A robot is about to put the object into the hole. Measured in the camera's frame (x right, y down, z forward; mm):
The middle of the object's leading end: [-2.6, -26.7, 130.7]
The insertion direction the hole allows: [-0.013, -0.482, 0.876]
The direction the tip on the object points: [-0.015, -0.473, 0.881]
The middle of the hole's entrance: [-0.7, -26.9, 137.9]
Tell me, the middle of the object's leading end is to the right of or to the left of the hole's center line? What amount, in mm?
2 mm left
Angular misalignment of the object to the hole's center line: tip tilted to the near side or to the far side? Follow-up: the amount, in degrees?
0.6 degrees to the far side
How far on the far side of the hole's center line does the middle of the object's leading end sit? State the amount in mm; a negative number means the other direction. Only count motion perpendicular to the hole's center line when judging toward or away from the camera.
-3
